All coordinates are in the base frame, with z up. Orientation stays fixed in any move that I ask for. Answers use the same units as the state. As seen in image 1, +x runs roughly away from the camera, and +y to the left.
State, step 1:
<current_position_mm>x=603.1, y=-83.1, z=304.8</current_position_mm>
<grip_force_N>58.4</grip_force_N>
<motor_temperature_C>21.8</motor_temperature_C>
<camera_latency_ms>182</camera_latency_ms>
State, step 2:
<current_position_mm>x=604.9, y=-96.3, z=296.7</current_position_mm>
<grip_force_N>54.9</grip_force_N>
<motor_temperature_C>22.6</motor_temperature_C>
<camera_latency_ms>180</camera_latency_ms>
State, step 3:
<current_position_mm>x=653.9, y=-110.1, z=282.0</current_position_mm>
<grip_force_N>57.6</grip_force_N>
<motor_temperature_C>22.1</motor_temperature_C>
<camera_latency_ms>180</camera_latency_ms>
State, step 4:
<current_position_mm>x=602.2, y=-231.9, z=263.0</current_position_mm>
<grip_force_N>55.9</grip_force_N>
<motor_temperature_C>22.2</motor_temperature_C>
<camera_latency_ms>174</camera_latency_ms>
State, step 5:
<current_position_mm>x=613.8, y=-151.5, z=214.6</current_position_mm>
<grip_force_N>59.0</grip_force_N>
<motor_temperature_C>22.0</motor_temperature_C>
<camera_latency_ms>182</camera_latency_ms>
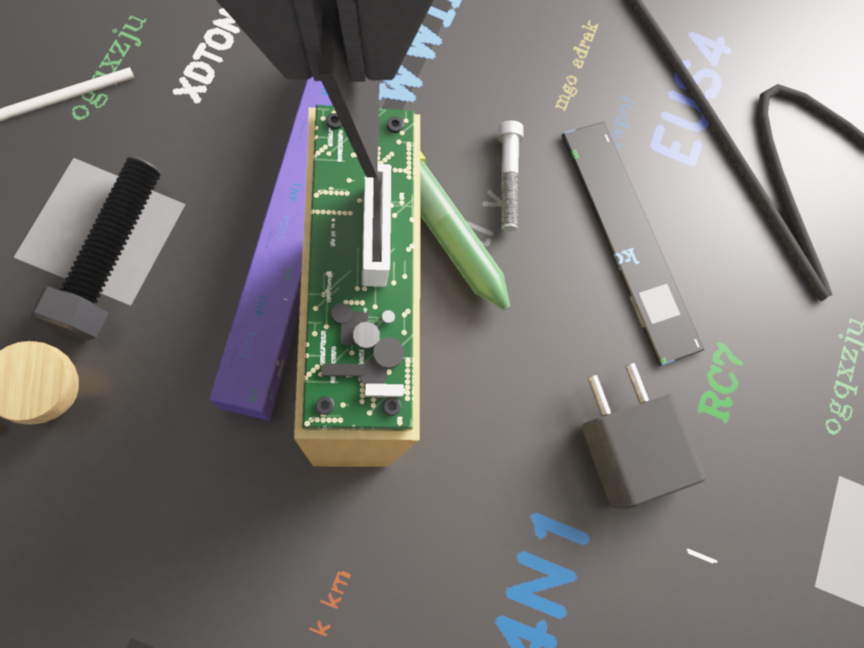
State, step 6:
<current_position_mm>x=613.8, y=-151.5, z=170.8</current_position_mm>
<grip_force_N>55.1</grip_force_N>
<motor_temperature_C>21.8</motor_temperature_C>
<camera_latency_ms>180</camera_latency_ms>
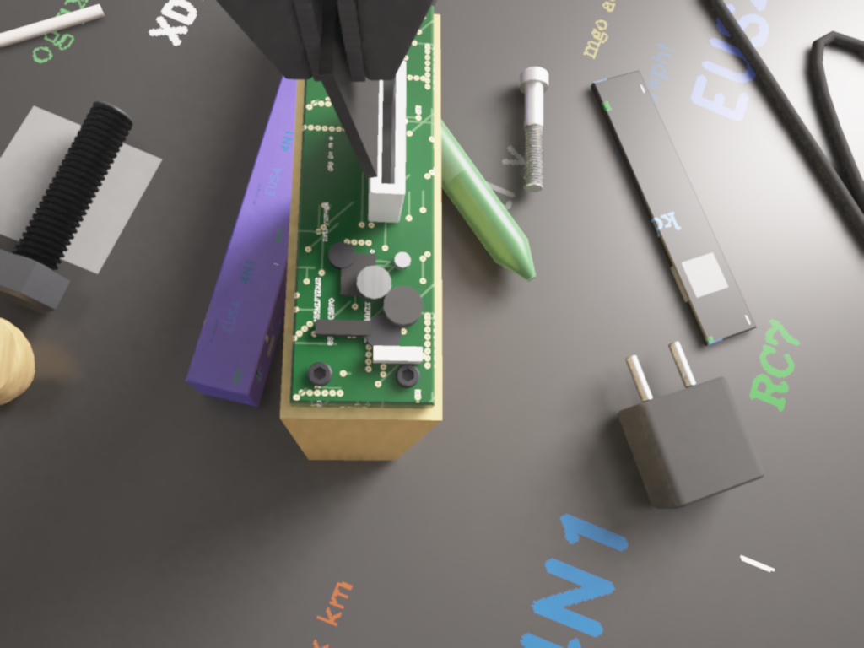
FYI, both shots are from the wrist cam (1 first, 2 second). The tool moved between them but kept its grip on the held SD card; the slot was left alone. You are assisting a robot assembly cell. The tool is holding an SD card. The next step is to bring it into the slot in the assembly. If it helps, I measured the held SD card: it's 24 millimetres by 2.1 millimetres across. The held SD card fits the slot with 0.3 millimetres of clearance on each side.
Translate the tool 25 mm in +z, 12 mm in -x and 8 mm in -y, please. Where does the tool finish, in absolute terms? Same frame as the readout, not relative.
x=601.8, y=-159.5, z=195.8
